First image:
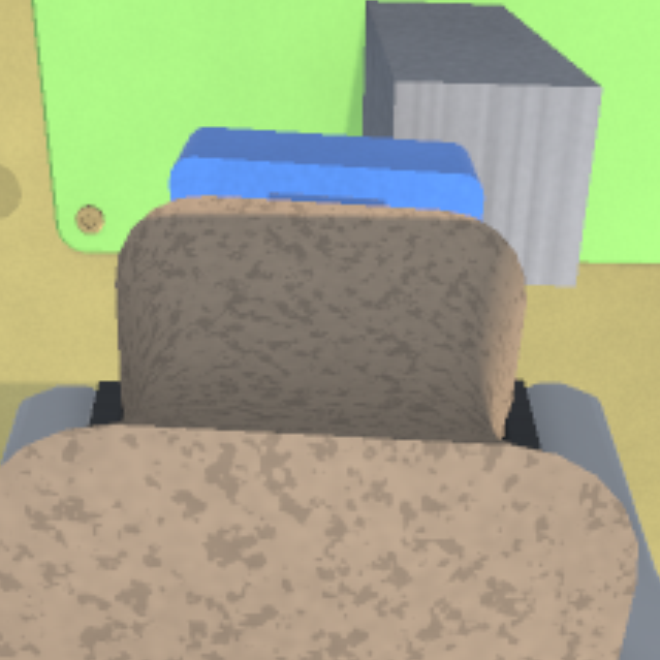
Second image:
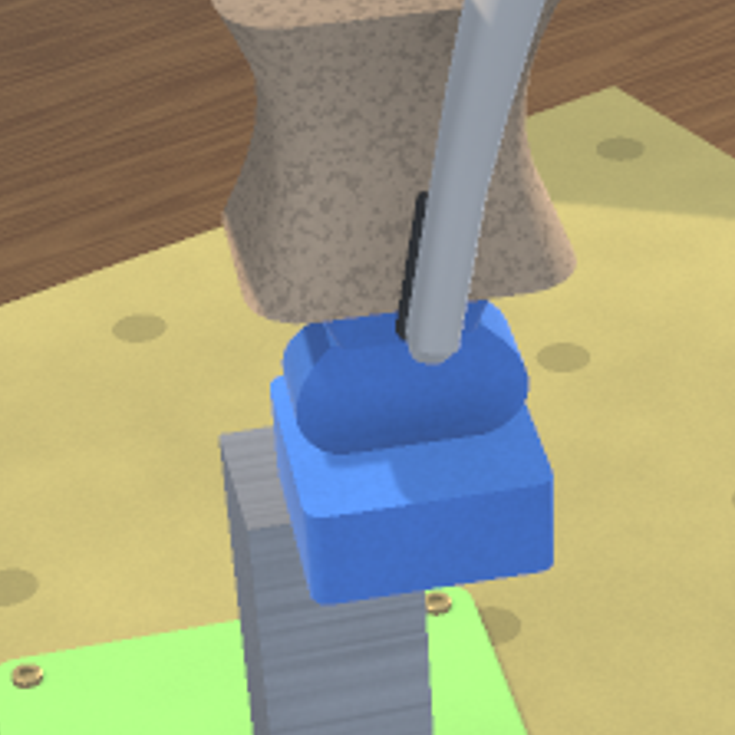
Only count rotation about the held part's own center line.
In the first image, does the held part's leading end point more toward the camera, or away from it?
Away
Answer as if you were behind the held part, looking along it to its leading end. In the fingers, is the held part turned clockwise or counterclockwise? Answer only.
Clockwise
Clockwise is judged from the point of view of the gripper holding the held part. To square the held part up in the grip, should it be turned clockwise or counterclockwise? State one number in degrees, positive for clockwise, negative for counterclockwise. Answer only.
-3
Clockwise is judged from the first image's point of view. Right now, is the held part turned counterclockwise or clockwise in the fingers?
Clockwise
